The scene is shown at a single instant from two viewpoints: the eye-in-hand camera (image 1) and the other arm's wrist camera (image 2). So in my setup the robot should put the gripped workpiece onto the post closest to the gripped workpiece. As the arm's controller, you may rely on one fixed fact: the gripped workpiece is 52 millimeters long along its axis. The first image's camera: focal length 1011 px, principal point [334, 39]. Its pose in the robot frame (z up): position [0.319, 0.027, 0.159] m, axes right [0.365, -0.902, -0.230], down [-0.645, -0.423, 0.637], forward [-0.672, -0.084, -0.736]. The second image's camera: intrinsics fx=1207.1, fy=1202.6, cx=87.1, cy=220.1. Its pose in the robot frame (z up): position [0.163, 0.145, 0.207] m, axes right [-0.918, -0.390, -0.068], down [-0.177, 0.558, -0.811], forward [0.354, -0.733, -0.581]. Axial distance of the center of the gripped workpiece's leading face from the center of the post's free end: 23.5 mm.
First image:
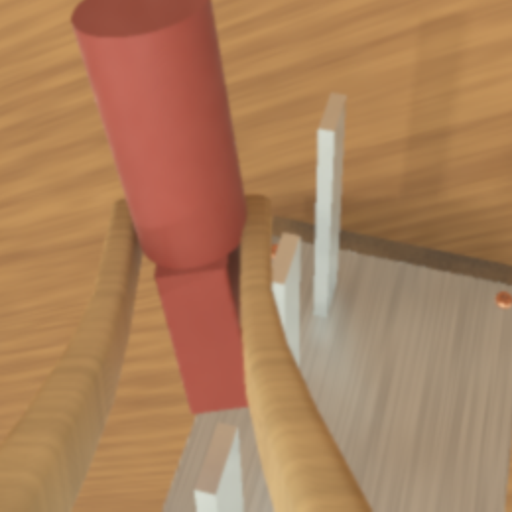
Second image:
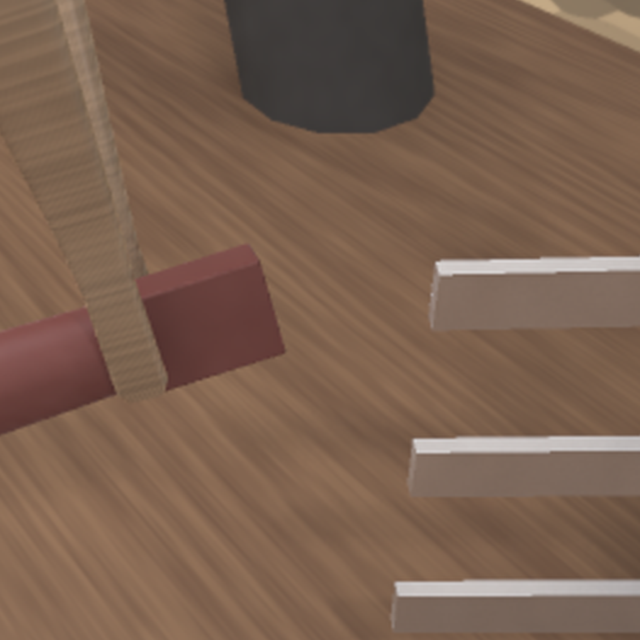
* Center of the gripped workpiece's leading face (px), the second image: [267, 297]
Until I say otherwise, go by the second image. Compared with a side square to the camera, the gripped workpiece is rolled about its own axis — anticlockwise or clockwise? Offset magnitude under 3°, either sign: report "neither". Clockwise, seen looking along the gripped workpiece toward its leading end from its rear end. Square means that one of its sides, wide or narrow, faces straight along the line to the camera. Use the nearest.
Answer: Clockwise
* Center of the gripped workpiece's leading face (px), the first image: [227, 364]
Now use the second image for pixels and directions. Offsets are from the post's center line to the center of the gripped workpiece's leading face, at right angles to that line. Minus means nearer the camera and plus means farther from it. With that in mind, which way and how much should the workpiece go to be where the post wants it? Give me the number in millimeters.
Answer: -2.5 mm
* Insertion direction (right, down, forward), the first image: [-0.03, 0.75, 0.66]
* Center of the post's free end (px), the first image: [216, 457]
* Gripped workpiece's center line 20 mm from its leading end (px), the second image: [138, 338]
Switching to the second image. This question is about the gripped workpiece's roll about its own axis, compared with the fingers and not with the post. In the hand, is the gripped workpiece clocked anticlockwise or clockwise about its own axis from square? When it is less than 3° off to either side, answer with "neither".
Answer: neither
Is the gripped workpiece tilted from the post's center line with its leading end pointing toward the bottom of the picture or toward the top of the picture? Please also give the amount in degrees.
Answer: 17° up
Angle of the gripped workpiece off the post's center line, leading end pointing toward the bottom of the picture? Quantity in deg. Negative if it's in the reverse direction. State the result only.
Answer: -17
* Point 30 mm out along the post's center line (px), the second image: [224, 300]
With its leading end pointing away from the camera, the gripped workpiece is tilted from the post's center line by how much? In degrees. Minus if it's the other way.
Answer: 2
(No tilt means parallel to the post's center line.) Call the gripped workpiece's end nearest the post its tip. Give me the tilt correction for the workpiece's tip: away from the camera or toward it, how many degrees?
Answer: Toward the camera, 2°
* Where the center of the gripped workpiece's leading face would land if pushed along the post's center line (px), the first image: [233, 453]
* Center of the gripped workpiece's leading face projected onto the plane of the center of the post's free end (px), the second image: [430, 293]
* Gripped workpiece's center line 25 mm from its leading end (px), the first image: [189, 208]
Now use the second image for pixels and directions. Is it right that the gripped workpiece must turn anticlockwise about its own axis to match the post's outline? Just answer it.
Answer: No
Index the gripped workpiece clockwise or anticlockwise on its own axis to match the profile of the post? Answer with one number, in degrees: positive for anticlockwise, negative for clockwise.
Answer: -17
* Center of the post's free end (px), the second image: [433, 296]
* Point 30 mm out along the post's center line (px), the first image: [205, 341]
